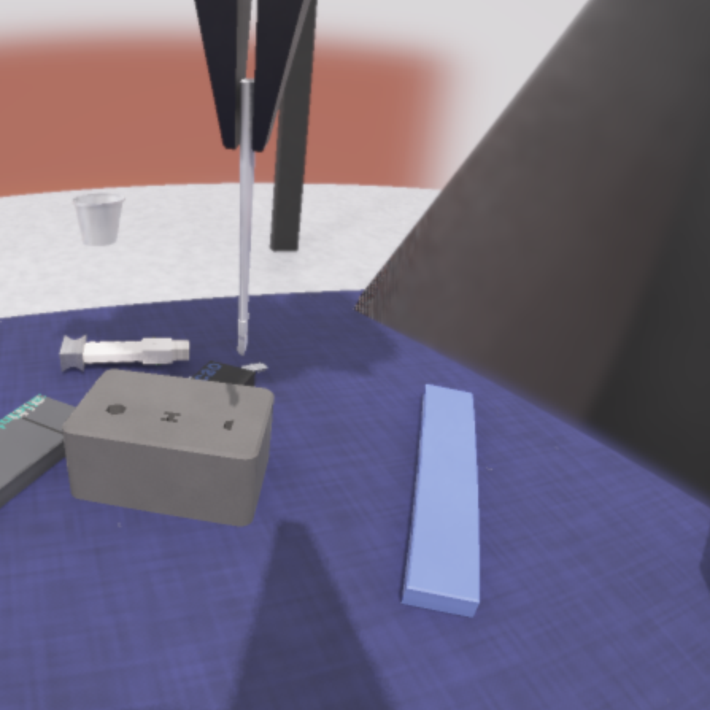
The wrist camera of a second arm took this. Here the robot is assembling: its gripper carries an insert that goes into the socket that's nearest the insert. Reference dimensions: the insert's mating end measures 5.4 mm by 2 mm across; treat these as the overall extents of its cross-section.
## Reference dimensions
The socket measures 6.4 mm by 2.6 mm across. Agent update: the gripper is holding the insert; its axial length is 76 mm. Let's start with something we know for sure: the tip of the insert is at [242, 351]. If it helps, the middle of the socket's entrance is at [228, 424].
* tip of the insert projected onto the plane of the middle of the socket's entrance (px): [237, 431]
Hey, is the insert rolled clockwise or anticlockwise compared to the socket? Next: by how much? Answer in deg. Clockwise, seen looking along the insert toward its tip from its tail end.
Unclear from this view: probably between 8° clockwise and 31° anticlockwise. A closer look or another angle would help.
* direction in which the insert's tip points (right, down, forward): [-0.02, 0.76, 0.65]
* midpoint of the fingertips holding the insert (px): [246, 147]
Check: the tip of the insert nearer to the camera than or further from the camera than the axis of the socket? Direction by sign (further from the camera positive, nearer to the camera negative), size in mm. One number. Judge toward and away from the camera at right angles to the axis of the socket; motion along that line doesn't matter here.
-3
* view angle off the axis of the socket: 57°
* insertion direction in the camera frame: [-0.05, 0.84, 0.55]
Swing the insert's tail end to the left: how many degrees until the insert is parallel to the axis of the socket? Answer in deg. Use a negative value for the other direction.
-1
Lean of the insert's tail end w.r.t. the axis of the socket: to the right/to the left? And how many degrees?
1° left
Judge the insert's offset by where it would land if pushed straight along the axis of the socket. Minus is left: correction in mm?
-3 mm
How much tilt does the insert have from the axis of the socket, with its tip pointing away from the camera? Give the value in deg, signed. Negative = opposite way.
8
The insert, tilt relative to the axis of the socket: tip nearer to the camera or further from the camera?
further
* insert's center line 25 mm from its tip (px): [244, 273]
